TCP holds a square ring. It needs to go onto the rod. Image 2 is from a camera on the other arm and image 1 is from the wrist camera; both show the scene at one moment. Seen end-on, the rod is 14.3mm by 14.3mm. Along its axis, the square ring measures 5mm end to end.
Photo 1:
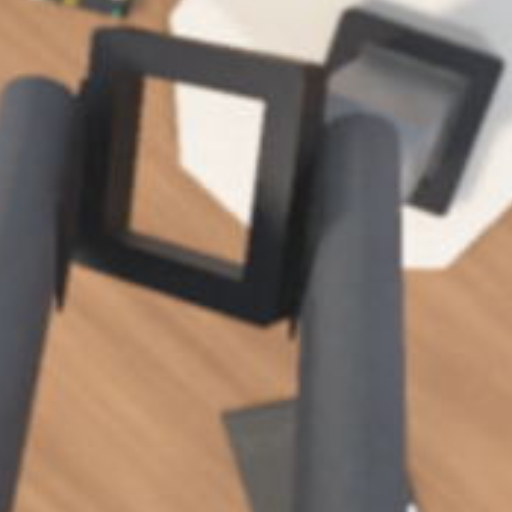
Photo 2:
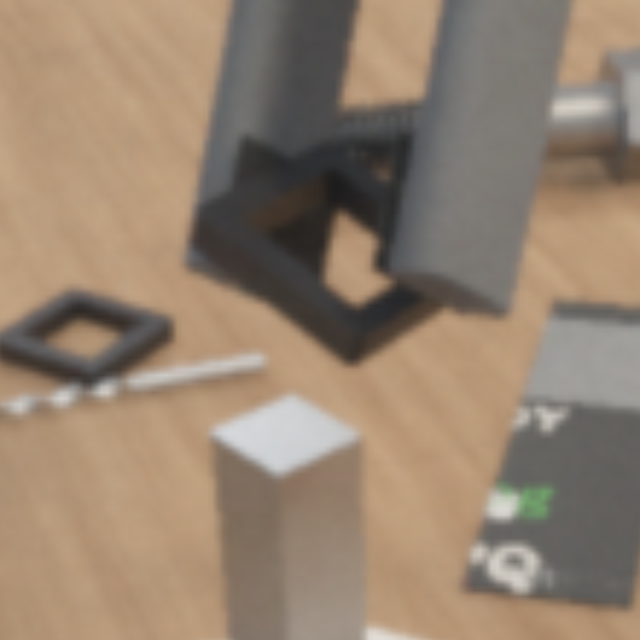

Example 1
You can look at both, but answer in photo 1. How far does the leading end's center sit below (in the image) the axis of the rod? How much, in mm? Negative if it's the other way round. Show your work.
Leading end at (206, 167), rod at (350, 161)
Gap along the axis ≈ 27.1 mm
Pushed straight on, it lands at (264, 128)
Its miss has a component of 28.3 px toward the top of the picture
Scale that way ≈ 8.14 px/mm
Offset = 28.3 / 8.14 = 3.5 mm
Answer: -3.5
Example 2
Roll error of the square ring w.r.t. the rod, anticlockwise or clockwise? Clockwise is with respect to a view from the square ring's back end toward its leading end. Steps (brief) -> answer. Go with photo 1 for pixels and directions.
Across its leading end, its midline runs from (192, 287) to (220, 42)
Matched to the rod, that would run from (172, 278) to (241, 49)
So it's rolled about 11° anticlockwise
Answer: anticlockwise
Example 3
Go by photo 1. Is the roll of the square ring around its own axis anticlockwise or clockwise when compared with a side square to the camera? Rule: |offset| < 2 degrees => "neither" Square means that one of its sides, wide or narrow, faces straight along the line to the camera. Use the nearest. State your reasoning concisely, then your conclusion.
Across its leading end, its midline runs from (192, 287) to (220, 42)
Square to the camera, that would run from (230, 291) to (181, 44)
So it's rolled about 22° clockwise
Answer: clockwise
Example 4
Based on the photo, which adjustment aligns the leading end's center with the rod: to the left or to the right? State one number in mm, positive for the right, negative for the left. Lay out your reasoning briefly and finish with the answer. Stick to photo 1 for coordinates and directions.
Leading end at (206, 167), rod at (350, 161)
Gap along the axis ≈ 27.1 mm
Pushed straight on, it lands at (264, 128)
Its miss has a component of 87.1 px to the left
Scale that way ≈ 8.16 px/mm
Offset = 87.1 / 8.16 = 10.7 mm
Answer: 10.7
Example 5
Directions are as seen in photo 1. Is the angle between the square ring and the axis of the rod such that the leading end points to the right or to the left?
right
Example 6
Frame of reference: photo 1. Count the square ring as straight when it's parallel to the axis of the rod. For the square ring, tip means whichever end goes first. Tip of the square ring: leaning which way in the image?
Right
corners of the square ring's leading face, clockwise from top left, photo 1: (120, 23), (332, 64), (297, 322), (97, 255)
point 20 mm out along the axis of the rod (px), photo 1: (321, 193)
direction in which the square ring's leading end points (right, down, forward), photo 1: [0.60, -0.11, 0.79]
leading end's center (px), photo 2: (334, 267)
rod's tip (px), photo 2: (286, 433)
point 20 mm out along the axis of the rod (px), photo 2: (278, 291)
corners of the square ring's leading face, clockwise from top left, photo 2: (183, 243), (320, 171), (479, 290), (350, 372)
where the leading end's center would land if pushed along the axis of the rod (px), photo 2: (341, 466)
